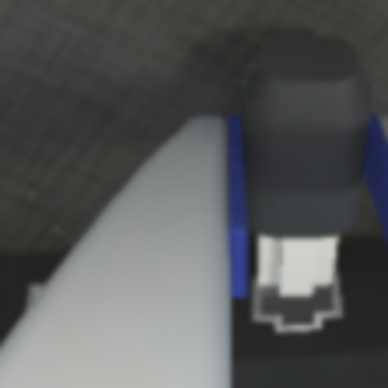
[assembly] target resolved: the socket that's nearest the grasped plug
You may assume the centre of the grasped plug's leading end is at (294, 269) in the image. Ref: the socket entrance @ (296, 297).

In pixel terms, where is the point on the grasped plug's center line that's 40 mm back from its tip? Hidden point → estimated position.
(307, 86)

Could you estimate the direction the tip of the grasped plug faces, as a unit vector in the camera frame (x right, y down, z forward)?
[0.00, 0.84, 0.54]

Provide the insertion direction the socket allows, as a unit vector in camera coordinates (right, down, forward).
[0.08, 0.84, 0.53]

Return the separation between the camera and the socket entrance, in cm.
17.2 cm

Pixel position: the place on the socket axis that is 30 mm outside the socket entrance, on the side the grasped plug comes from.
(289, 171)

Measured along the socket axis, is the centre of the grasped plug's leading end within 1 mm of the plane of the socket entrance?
no

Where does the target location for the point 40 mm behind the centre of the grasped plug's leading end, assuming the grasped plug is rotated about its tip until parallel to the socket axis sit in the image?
(283, 87)

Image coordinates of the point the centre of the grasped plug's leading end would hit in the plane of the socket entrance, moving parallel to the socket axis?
(295, 282)

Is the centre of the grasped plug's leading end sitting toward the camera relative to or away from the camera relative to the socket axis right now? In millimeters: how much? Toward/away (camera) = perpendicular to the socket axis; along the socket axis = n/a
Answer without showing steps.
away, 3.1 mm

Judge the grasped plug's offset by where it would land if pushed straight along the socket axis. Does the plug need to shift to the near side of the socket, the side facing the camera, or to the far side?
near

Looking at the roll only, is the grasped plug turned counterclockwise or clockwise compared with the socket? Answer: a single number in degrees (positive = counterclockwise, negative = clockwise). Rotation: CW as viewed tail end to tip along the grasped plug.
0

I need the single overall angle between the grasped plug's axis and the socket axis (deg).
5 degrees
